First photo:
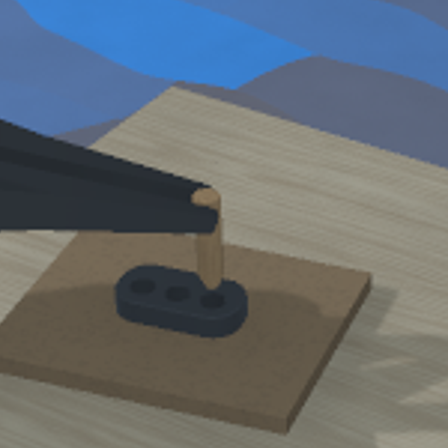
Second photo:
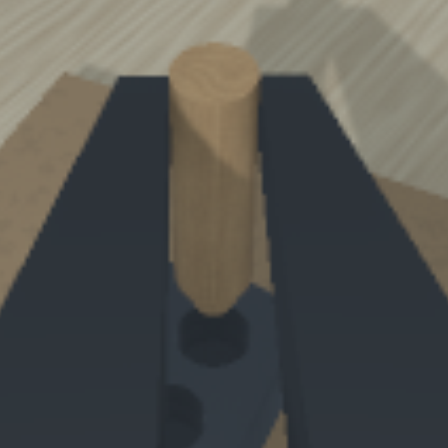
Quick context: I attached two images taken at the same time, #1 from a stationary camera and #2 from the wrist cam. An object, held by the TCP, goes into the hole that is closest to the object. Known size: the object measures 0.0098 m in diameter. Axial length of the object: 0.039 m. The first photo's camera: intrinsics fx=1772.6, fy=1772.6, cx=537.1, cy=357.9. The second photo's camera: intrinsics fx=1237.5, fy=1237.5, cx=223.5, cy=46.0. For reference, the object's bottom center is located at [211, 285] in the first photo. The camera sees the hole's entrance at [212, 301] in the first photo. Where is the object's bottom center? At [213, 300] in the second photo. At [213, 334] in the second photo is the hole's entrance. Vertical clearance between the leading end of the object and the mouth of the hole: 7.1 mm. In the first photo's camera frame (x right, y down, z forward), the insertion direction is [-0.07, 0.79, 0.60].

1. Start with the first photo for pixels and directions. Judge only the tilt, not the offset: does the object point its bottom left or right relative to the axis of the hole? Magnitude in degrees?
0 degrees
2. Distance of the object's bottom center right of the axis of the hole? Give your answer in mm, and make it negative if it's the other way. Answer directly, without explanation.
0.0
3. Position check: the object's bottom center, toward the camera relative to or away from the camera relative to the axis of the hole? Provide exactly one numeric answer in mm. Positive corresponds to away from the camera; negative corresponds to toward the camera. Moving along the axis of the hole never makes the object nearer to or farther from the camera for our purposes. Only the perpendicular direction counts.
0.0
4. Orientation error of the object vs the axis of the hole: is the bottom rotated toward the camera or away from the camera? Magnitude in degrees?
0 degrees
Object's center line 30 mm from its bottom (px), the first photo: [207, 217]
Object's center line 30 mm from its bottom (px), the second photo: [214, 134]
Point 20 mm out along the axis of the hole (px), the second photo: [213, 234]
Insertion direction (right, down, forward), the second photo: [-0.01, 0.76, 0.65]
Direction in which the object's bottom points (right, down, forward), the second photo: [-0.01, 0.76, 0.65]
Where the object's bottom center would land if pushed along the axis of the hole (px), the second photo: [213, 334]
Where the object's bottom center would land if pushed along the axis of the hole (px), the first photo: [212, 301]
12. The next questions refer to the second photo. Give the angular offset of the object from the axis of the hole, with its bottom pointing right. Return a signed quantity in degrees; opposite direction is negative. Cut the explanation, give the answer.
0
